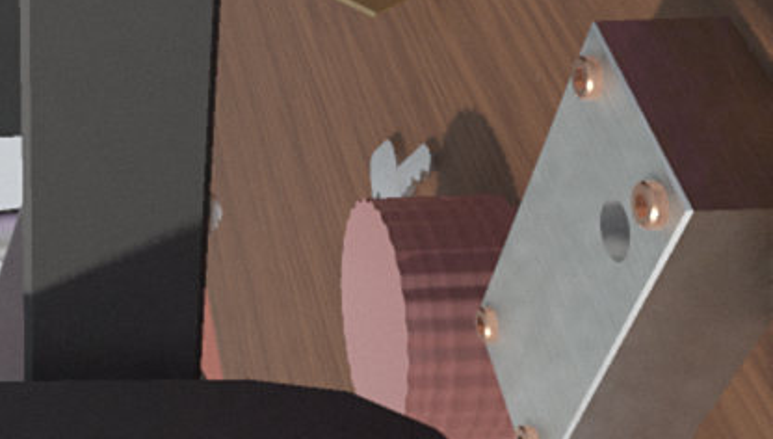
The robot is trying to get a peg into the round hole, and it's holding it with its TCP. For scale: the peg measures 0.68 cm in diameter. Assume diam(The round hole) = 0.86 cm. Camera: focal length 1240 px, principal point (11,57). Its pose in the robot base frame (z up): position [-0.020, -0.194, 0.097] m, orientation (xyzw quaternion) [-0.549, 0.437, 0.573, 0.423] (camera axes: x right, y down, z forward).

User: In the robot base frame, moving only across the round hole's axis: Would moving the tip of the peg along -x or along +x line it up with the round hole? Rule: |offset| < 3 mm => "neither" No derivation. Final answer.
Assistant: -x
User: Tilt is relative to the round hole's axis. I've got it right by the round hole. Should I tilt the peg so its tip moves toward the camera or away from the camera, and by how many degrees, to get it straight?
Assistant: Tip away from the camera, 3°
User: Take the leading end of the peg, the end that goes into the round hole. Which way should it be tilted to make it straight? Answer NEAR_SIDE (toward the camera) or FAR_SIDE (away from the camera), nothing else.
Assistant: FAR_SIDE
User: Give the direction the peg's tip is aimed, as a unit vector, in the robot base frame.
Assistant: [0.10, -0.01, -1.00]
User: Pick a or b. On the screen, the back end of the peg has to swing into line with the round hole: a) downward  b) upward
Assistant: b
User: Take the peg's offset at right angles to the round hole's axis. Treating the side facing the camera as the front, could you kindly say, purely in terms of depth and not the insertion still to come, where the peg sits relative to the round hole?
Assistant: In front of it
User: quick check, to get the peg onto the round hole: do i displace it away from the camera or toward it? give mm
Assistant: away from the camera, 7.3 mm
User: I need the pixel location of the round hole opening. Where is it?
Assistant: (614,229)
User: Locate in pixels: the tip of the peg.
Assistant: (220,209)
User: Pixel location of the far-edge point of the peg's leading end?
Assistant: (219,209)
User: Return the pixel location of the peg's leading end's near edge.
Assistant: (222,209)
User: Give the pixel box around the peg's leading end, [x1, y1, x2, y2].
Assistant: [218, 197, 223, 221]
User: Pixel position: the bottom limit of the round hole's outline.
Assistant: (618,261)
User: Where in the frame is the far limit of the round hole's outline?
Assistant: (600,229)
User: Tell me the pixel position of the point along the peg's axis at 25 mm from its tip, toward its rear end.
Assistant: (30,232)
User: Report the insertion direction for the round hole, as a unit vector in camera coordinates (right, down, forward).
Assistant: [1.00, -0.04, -0.01]
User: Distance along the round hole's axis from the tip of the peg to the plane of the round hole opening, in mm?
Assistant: 53.7 mm
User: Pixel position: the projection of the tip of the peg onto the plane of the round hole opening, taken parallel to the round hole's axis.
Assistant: (637,194)
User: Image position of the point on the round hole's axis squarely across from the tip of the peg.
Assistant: (214,243)
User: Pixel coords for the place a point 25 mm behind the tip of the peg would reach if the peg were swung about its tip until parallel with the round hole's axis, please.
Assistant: (28,215)
